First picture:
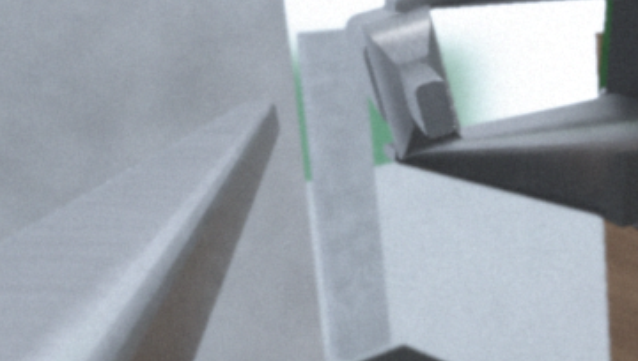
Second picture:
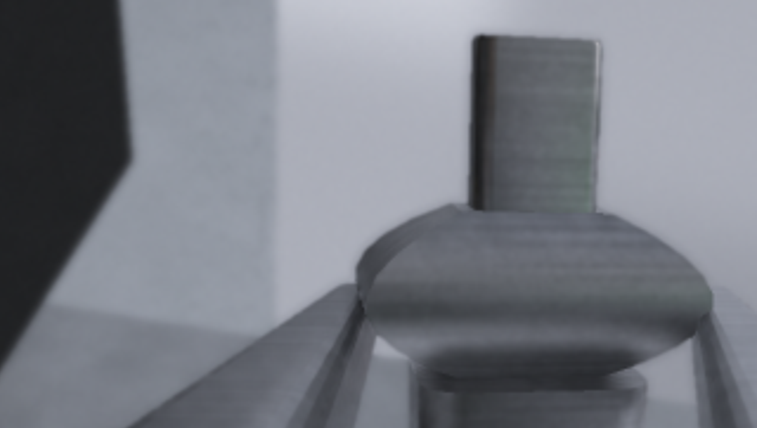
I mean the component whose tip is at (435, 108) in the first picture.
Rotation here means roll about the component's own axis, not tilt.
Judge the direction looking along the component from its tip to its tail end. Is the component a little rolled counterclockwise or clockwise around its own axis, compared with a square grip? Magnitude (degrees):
counterclockwise, 15 degrees
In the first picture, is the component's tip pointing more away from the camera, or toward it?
toward
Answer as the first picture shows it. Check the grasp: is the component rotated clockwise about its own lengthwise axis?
no
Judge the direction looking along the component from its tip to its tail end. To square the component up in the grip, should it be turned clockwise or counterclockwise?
clockwise
